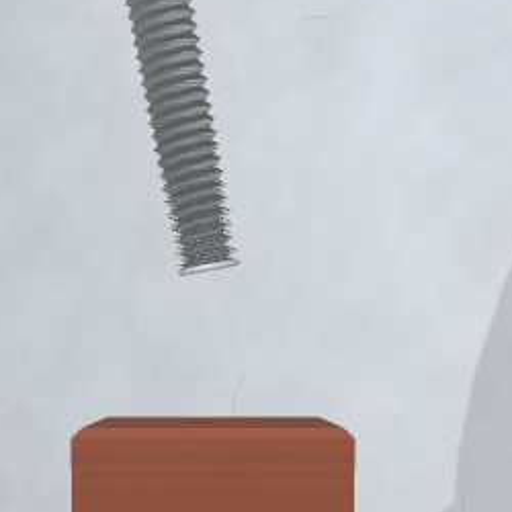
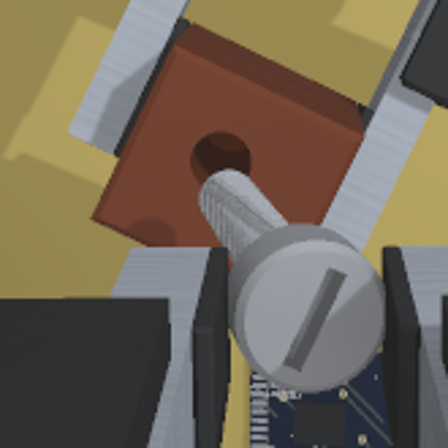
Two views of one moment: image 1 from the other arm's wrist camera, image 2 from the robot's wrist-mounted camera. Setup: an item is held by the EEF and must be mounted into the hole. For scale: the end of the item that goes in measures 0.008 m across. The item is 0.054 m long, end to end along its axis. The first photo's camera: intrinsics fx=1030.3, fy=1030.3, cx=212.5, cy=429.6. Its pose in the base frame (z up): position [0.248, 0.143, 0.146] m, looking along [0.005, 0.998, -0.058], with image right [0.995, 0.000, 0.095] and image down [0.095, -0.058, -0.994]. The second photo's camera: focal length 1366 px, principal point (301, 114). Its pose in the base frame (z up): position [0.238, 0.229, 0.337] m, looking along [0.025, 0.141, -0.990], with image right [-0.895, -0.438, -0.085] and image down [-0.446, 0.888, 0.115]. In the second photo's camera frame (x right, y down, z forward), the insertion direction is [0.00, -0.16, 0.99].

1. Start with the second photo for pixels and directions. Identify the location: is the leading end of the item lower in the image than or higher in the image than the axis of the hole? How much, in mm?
Lower, 1 mm

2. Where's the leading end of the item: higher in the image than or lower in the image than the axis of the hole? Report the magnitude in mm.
Lower, 1 mm

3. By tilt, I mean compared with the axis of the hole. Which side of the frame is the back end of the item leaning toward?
Right
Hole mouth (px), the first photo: (228, 422)
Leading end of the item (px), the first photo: (209, 270)
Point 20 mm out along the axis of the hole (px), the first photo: (228, 258)
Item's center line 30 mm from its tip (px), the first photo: (162, 16)
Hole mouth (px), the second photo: (221, 162)
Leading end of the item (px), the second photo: (227, 197)
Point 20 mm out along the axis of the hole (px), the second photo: (212, 191)
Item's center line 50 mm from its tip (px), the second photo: (305, 306)
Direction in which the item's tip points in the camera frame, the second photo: [-0.21, -0.16, 0.97]
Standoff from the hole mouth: 18 mm
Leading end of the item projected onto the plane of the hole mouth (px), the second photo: (234, 170)
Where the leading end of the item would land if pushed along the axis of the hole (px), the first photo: (209, 422)

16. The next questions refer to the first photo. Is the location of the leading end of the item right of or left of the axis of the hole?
Left

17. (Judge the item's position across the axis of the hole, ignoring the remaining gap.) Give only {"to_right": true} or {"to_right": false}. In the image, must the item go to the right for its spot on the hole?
{"to_right": true}

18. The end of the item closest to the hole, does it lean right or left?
It leans right.

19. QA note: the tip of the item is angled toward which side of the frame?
Right
